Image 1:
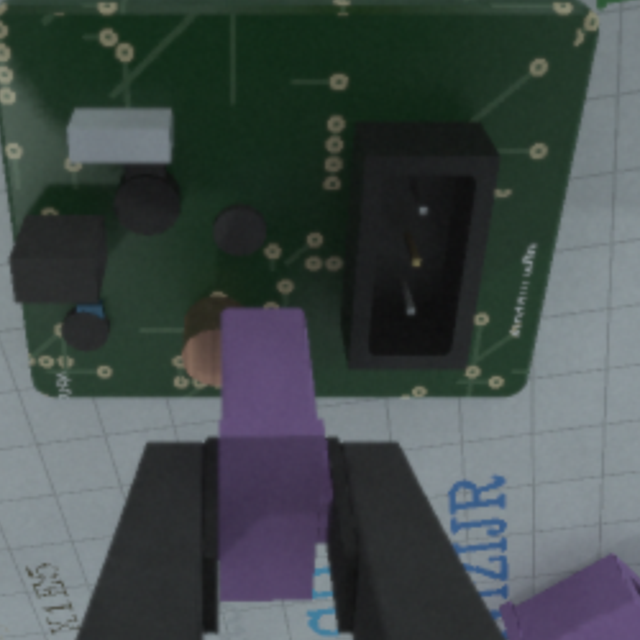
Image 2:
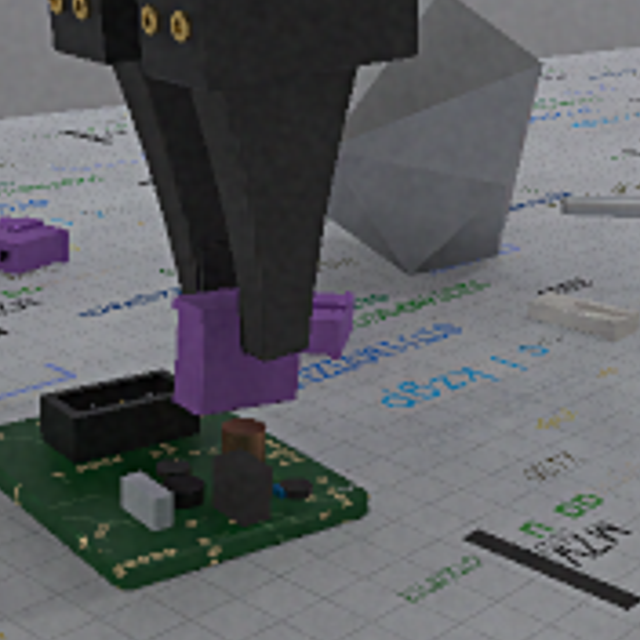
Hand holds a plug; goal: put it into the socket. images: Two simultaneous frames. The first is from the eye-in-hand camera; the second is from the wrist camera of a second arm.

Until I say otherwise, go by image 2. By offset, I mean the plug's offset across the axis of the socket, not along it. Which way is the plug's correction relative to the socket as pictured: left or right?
Left

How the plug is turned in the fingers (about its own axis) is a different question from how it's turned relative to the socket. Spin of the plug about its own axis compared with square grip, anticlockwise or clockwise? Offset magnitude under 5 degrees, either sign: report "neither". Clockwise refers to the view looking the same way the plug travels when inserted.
neither

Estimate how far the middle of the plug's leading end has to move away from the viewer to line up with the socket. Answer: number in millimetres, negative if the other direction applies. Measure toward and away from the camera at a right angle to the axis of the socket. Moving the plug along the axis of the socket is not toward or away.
6.1

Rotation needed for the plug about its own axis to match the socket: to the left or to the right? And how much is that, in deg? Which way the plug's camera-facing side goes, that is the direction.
0.0 degrees

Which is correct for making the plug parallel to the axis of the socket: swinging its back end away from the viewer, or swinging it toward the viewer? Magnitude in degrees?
Toward, 2.4 degrees
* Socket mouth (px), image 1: [419, 270]
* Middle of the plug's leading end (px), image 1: [260, 384]
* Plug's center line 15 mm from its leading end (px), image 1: [267, 492]
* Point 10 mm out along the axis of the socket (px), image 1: [438, 327]
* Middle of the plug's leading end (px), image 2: [235, 401]
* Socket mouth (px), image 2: [120, 392]
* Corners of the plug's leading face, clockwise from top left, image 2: [171, 401], [270, 386], [298, 400], [198, 417]
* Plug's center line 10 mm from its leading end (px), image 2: [239, 346]
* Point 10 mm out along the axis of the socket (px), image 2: [119, 339]
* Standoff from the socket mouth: 0.8 mm
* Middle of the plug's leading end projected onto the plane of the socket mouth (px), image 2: [235, 405]
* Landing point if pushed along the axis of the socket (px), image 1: [260, 379]
